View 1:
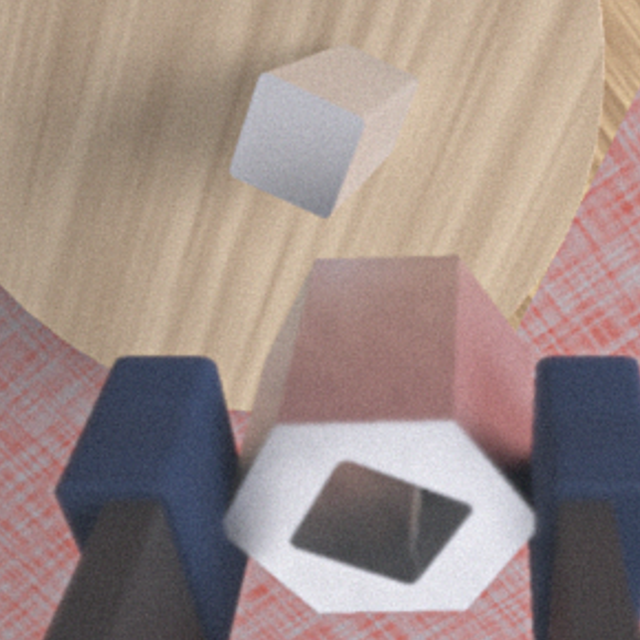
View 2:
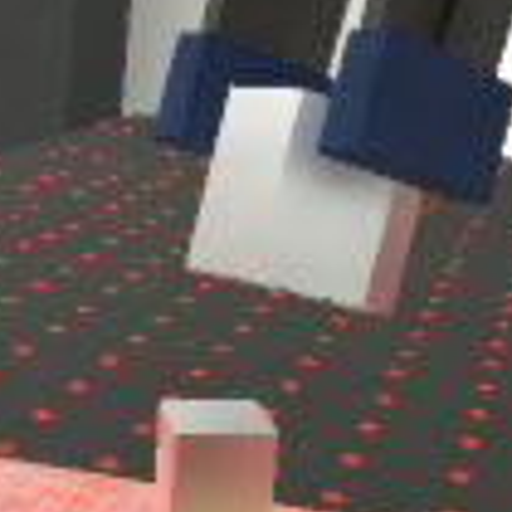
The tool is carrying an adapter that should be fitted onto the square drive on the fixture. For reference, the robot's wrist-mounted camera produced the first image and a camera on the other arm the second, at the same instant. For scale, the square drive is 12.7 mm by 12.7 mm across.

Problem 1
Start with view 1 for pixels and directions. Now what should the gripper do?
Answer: Swing the adapter's tail end 6° left and 16° toward the top of the picture, pivoting on its leading end. Twist it 5° counterclockwise, as seen from its tail end. Shift the adapter 13 mm left and 20 mm toward the top of the picture. Then guide it straight on.
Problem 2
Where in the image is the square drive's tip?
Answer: (296, 147)
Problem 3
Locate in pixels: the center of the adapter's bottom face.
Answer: (397, 352)
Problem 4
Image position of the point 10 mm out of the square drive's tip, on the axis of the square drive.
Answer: (269, 165)
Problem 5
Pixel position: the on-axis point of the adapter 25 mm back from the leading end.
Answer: (379, 523)
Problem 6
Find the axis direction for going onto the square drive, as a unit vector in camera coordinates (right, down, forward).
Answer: [0.10, -0.42, 0.90]
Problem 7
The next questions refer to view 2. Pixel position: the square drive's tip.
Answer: (217, 416)
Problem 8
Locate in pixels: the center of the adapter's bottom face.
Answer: (289, 293)
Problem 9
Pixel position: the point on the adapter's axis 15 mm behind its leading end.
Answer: (316, 186)
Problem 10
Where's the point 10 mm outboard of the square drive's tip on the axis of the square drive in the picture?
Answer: (223, 338)
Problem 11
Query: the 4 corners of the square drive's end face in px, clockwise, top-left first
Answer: (158, 400), (256, 400), (279, 433), (175, 434)
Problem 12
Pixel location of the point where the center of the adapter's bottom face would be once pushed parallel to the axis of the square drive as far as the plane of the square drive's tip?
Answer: (282, 370)
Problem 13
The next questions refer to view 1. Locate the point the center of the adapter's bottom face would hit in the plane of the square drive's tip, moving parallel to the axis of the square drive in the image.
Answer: (414, 318)
